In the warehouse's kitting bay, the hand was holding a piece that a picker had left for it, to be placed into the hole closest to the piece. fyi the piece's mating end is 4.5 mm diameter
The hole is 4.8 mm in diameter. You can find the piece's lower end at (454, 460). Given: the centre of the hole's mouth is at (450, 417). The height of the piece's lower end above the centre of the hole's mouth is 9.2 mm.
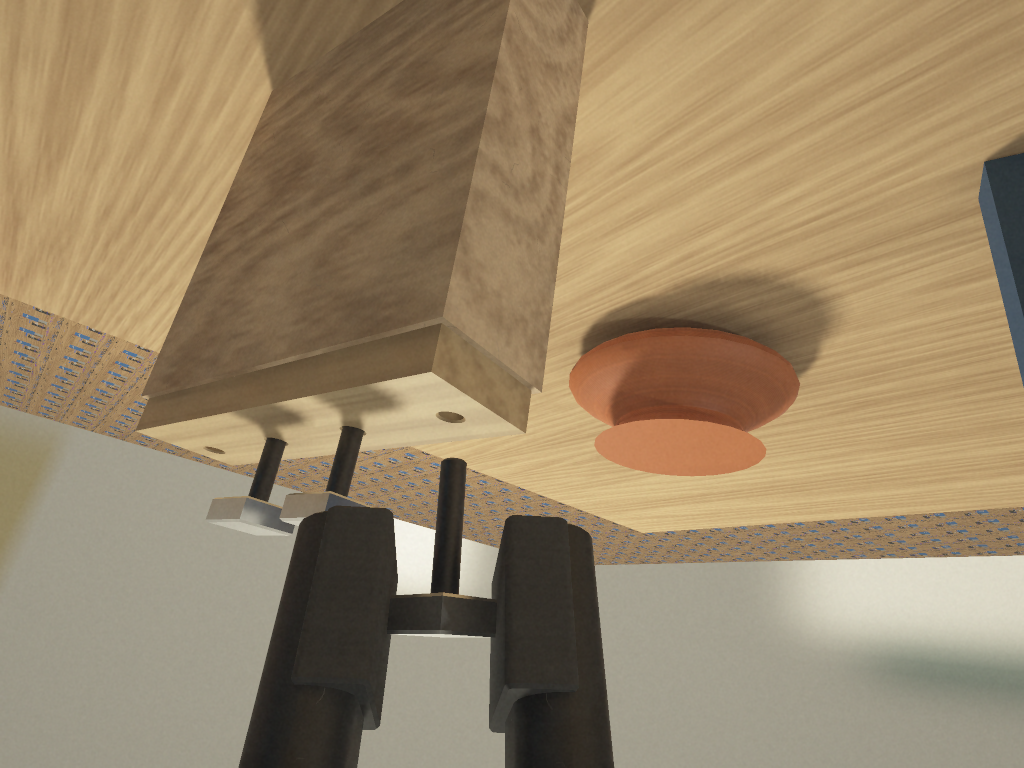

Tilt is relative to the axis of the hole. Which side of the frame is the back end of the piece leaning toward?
Right

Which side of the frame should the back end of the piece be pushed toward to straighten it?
Left

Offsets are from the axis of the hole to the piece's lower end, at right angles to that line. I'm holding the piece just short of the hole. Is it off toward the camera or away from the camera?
It's off toward the camera.

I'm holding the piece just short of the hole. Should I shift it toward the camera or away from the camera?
I should shift it away from the camera.

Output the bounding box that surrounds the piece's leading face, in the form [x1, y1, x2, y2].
[443, 457, 464, 463]

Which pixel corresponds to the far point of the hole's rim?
(449, 421)

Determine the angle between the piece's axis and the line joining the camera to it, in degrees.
73 degrees

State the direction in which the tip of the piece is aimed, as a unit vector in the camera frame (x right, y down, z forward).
[0.03, -0.91, 0.41]

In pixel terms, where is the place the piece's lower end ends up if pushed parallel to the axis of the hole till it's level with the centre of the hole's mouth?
(463, 412)
